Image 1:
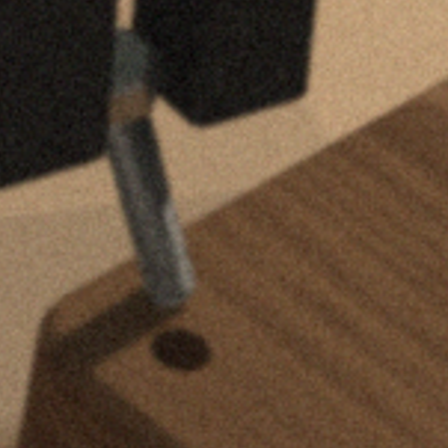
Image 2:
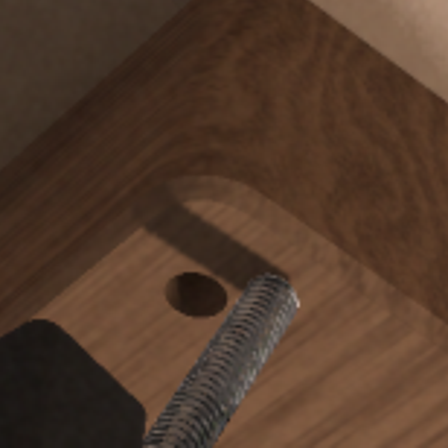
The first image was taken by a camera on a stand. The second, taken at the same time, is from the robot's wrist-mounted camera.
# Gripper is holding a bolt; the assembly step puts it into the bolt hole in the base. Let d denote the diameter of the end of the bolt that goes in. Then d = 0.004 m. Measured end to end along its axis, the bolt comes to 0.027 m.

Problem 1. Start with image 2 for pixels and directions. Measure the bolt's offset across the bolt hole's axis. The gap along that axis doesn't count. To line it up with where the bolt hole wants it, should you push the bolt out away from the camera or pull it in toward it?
Push out
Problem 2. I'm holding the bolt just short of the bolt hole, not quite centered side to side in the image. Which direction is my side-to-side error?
Rightward.
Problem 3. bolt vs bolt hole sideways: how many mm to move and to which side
5 mm, left
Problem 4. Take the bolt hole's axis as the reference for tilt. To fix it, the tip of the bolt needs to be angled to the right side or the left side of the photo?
It needs to be angled to the left side.
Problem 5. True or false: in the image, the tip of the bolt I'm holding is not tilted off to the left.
True
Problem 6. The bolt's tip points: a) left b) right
b
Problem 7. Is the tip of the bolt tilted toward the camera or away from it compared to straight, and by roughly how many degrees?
Away from the camera, 15°
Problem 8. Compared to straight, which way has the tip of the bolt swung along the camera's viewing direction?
Away from the camera
